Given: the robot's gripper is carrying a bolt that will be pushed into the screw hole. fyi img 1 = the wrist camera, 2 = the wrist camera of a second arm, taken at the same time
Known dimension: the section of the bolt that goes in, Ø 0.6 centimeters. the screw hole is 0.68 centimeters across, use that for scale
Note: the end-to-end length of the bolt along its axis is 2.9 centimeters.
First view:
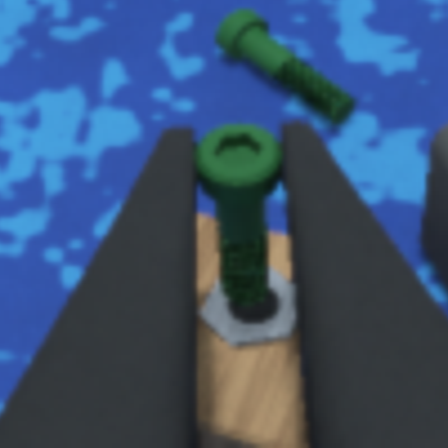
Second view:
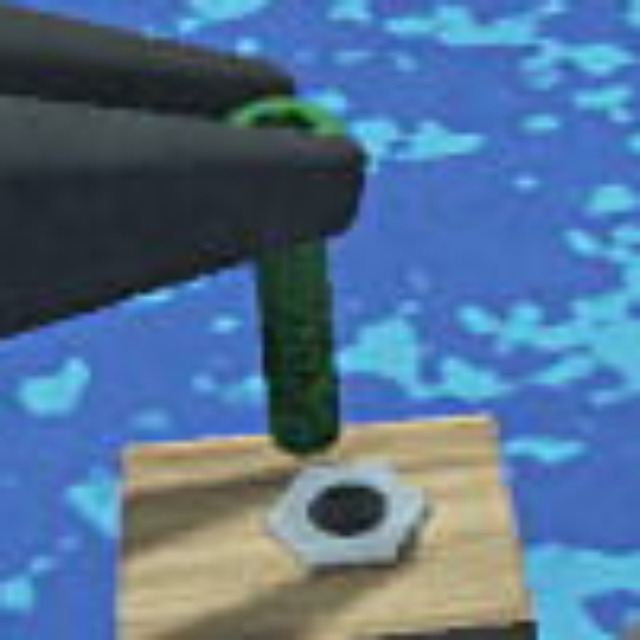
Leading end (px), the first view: x=245, y=288
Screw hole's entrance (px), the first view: x=253, y=304
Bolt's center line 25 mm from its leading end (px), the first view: x=239, y=171
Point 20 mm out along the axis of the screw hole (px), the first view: x=250, y=219
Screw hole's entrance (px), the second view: x=348, y=509
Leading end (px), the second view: x=306, y=435
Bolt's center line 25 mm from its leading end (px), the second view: x=283, y=173
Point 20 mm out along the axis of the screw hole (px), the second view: x=334, y=317
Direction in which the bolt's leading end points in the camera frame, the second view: [0.02, 0.79, 0.62]
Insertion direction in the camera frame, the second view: [0.02, 0.79, 0.62]
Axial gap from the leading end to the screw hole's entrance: 9 mm
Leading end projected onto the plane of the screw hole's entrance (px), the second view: x=312, y=513
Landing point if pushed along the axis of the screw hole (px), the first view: x=246, y=321
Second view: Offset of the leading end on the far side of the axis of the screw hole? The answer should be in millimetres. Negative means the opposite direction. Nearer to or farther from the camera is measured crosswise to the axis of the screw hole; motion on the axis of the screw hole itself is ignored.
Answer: 0
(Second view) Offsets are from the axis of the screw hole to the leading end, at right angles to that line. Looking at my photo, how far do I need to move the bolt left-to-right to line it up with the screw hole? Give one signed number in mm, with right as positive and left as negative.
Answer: +3 mm
